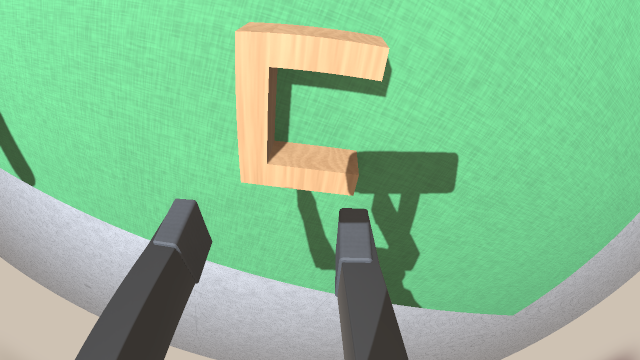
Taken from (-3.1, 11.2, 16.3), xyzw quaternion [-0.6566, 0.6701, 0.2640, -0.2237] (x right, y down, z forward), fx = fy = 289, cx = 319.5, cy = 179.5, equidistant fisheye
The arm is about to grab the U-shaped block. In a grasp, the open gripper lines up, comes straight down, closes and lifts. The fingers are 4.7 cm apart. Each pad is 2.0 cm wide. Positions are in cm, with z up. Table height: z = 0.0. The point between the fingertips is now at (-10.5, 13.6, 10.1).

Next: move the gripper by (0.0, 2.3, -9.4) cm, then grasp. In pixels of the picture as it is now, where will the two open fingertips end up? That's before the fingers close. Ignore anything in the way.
(225, 107) and (299, 107)

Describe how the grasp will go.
It's held firmly, and lifts cleanly.

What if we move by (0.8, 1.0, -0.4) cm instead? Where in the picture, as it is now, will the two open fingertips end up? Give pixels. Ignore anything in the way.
(177, 198) and (305, 206)

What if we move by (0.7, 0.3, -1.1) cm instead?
(202, 187) and (329, 193)
